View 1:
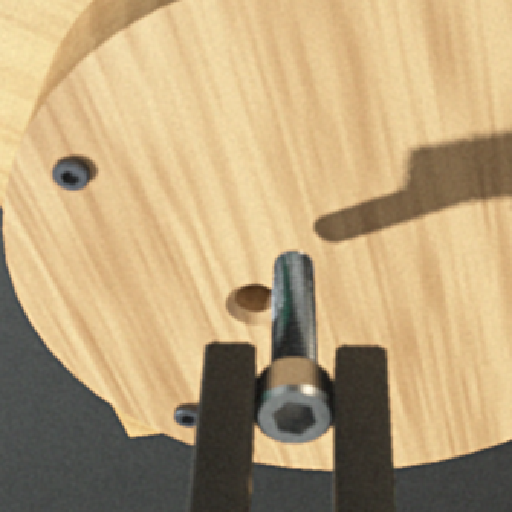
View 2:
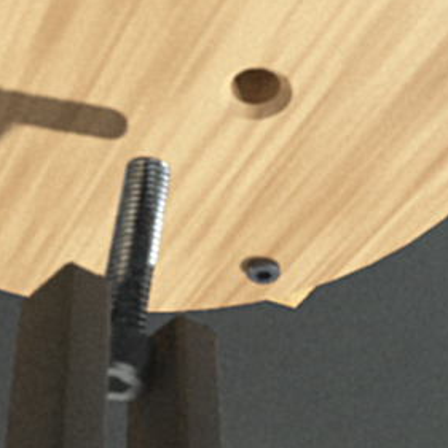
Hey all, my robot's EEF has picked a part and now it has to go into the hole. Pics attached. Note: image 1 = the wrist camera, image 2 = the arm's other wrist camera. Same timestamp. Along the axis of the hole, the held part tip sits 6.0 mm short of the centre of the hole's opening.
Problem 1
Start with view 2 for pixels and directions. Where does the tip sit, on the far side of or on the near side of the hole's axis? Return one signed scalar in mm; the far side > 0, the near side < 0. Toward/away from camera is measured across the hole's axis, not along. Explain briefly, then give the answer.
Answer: View 2: tip at x=148, y=168, hole at x=255, y=93
View 1: tip at x=293, y=266, hole at x=255, y=304
Let g be the gap along the axis, d the offset away from view 2's camera, and s the offset to the right in view 2
s ≈ -13.7 mm
In view 2 it looks 8.7 mm out along the axis: 0.68 g + 0.73 d + 0.06 s = 8.7
In view 1 it looks -5.7 mm out along the axis: 0.73 g - 0.5 d + 0.47 s = -5.7
Solving: g = 6.1 mm, d = 7.4 mm
=> 7.4
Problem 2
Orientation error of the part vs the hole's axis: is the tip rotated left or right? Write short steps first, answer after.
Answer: Tip at x=148, y=168
30 mm back along its center line: x=108, y=383
If it were straight, that would be at x=139, y=369
The difference has a component of 32.8 px left
At about 9.11 px/mm, that's 32.8 / 9.11 = 3.6 mm
Its back end leans asin(3.6 / 30) = 7° that way, so its tip points right
=> right
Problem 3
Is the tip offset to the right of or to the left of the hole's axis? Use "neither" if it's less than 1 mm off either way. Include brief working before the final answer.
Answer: Tip at x=148, y=168, hole at x=255, y=93
Gap along the axis ≈ 6.0 mm
Pushed straight in, it lands at x=149, y=135
Its miss has a component of 106.3 px left
Scale that way ≈ 7.76 px/mm
Offset = 106.3 / 7.76 = 13.7 mm
=> left
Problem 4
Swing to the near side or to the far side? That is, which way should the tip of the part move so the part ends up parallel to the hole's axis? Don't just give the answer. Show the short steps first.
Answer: If it were straight, the part would be seen about 47° from end-on
It's seen about 54° from end-on
Its back end leans 54 - 47 = 7° to the far side, so its tip points to the near side
=> far side
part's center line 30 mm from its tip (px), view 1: x=294, y=418
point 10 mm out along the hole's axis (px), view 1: x=252, y=355
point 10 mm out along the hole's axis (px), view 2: x=259, y=150
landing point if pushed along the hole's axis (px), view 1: x=294, y=236
